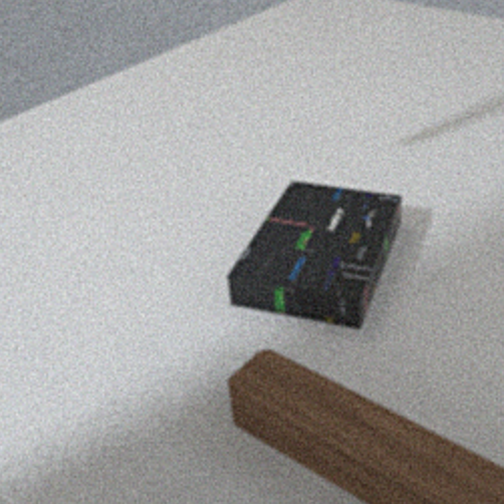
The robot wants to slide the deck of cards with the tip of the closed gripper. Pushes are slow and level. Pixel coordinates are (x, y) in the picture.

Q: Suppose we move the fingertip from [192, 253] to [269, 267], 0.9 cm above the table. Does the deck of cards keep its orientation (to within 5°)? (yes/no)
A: no

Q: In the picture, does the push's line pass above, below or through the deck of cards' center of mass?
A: Below it
